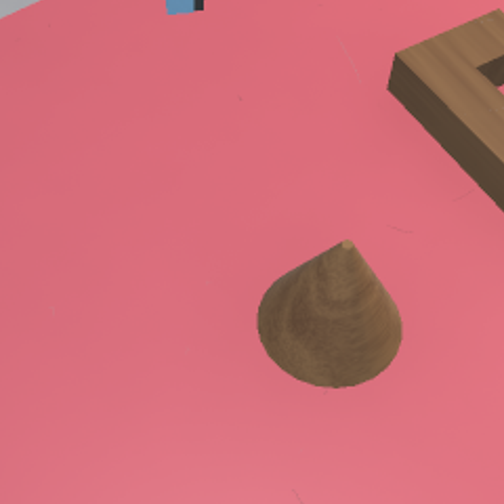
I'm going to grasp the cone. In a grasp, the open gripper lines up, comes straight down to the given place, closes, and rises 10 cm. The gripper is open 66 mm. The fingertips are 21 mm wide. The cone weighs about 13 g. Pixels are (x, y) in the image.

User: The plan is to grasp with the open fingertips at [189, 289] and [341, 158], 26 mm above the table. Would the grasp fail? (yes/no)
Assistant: yes
